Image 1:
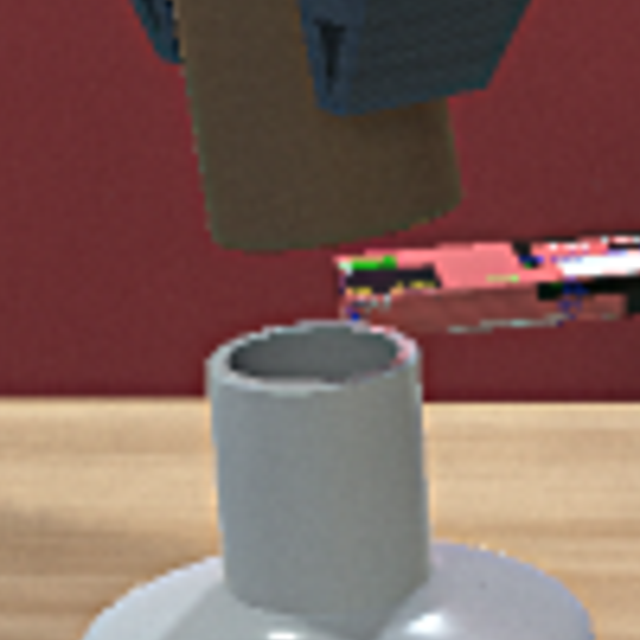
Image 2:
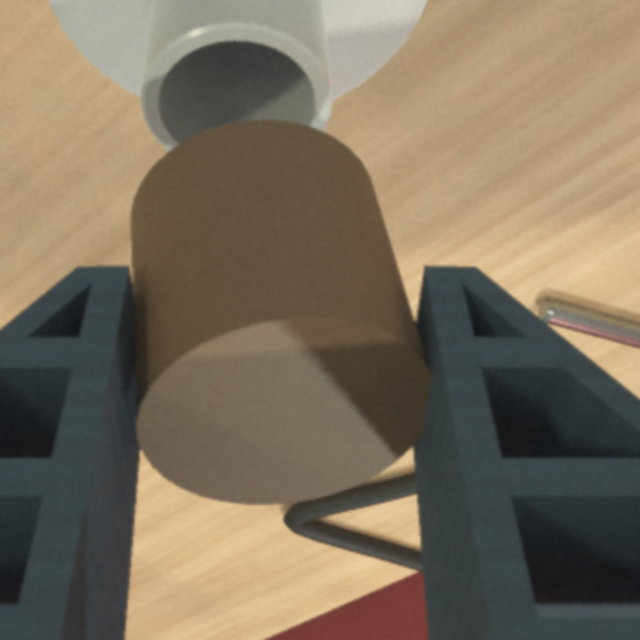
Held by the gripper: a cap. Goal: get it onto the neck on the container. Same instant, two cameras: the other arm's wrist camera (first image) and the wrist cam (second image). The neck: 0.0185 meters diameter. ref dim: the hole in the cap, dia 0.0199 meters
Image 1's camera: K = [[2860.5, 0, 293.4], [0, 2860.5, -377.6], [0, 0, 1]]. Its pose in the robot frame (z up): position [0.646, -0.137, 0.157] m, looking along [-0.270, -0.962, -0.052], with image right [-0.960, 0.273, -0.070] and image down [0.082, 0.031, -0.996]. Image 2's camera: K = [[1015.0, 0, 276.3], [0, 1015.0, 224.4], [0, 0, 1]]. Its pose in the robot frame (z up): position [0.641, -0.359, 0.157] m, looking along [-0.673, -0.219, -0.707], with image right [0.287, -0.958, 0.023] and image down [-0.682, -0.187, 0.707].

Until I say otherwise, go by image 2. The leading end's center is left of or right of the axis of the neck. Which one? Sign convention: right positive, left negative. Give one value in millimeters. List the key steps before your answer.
Leading end at (254, 217), neck at (237, 105)
Gap along the axis ≈ 10.7 mm
Pushed straight on, it lands at (253, 141)
Its miss has a component of 16.1 px right
Scale that way ≈ 10.22 px/mm
Offset = 16.1 / 10.22 = 1.6 mm
So: 1.6

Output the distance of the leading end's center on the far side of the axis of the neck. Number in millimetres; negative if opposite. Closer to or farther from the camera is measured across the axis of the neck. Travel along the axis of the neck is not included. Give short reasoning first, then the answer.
Image 2: leading end at (254, 217), neck at (237, 105)
Image 1: leading end at (337, 218), neck at (312, 353)
Let g be the gap along the axis, d the offset away from image 2's camera, and s the offset to the right in image 2
s ≈ 1.6 mm
In image 2 it looks 10.2 mm out along the axis: 0.62 g + 0.78 d - 0.01 s = 10.2
In image 1 it looks 11.3 mm out along the axis: 0.95 g + 0.15 d + 0.26 s = 11.3
Solving: g = 10.7 mm, d = 4.6 mm
So: 4.6

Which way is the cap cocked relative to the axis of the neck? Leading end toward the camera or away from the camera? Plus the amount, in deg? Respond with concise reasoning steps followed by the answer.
If it were straight, the cap would be seen about 45° from end-on
It's seen about 42° from end-on
Its back end leans 45 - 42 = 3° toward the camera, so its leading end points away from the camera
So: away, 3 degrees

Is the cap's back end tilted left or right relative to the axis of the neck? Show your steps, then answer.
Leading end at (254, 217)
20 mm back along its center line: (282, 388)
If it were straight, that would be at (255, 397)
The difference has a component of 26.5 px right
At about 12.85 px/mm, that's 26.5 / 12.85 = 2.1 mm
Its back end leans asin(2.1 / 20) = 6° that way, so its leading end points left
So: right
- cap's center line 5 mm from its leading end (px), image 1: (328, 162)
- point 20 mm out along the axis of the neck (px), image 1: (296, 127)
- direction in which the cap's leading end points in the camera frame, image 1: [0.16, 0.99, -0.01]
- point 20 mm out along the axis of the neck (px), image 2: (236, 257)
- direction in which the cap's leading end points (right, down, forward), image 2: [-0.13, -0.67, 0.73]
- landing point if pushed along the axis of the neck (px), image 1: (346, 338)
